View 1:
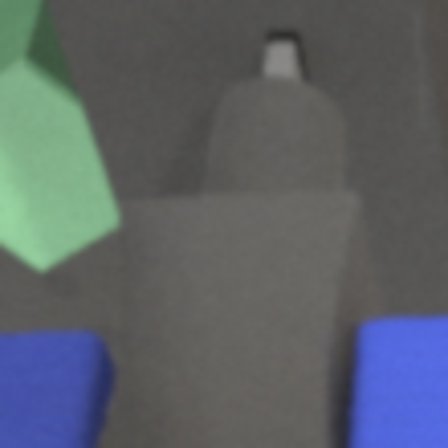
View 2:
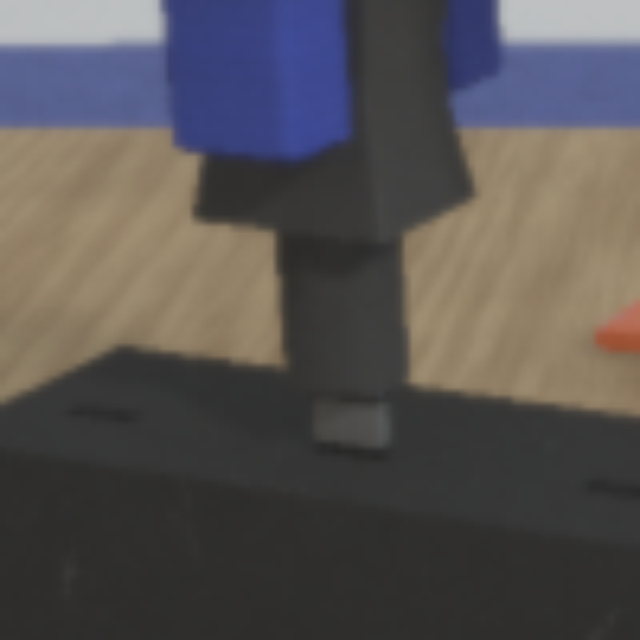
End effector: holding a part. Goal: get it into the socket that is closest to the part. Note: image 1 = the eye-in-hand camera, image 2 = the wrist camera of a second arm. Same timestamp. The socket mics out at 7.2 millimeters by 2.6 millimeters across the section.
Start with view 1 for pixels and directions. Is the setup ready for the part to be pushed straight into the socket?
Yes. It's lined up and straight, so guide it straight in.

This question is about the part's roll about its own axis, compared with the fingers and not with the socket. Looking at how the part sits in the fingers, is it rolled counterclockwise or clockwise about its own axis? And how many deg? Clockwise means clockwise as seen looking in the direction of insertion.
0.0°
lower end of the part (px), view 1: x=287, y=73
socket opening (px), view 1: x=288, y=65
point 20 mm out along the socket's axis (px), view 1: x=263, y=267
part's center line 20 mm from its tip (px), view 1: x=262, y=277
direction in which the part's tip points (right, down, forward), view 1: [-0.01, -0.80, 0.60]
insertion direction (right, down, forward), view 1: [-0.01, -0.80, 0.60]
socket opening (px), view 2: x=353, y=450
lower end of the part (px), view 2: x=352, y=440
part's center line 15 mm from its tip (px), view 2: x=340, y=275
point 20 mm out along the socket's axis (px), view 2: x=337, y=229
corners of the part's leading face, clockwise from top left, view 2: x=313, y=439, x=326, y=432, x=391, y=441, x=379, y=449
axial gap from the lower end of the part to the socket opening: 0.9 mm
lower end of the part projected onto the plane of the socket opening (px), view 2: x=353, y=450
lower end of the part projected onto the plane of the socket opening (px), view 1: x=288, y=65
